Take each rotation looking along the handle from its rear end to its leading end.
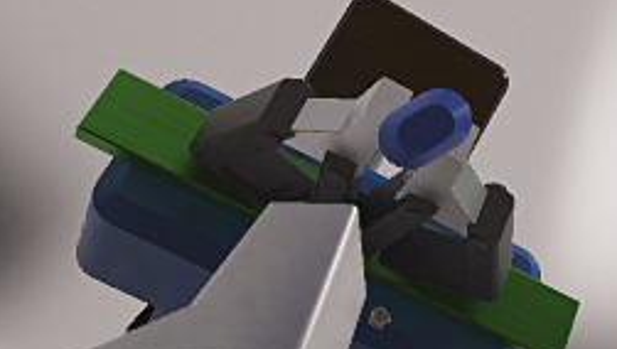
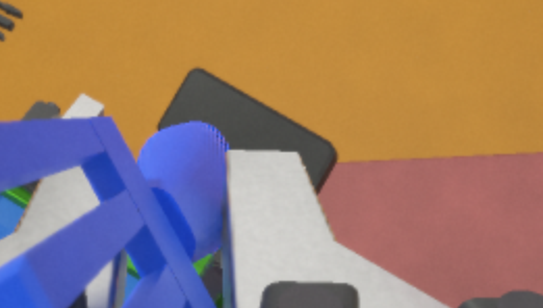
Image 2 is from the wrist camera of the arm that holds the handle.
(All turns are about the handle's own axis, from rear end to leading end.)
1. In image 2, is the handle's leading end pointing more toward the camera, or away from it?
away
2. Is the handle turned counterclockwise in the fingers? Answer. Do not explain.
yes
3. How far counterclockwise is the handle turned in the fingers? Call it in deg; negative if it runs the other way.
31
